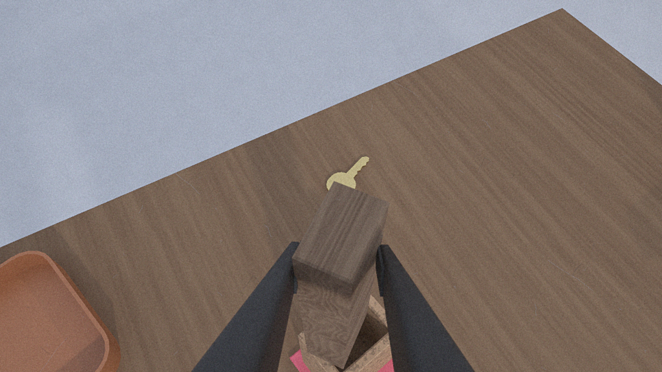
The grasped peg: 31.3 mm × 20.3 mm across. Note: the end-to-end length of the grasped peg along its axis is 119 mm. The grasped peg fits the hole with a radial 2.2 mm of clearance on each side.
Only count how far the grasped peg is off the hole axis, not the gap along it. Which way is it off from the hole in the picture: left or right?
Left

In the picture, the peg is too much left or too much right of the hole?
Too much left

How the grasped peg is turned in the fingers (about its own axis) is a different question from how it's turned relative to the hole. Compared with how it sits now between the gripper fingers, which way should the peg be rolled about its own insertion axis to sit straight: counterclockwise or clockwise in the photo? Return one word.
counterclockwise

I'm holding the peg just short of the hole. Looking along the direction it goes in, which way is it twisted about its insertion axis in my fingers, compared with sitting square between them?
Clockwise

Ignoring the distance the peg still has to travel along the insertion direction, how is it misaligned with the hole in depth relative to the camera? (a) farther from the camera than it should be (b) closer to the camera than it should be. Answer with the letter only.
b

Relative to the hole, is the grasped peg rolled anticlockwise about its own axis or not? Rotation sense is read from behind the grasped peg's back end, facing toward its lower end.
Yes
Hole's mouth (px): (351, 333)
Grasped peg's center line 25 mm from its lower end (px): (338, 318)
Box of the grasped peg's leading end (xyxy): [309, 301, 364, 367]
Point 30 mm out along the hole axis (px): (353, 316)
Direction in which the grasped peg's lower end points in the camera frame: [0.00, 0.54, 0.84]
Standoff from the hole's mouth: 10.0 mm
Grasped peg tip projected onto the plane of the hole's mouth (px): (337, 338)
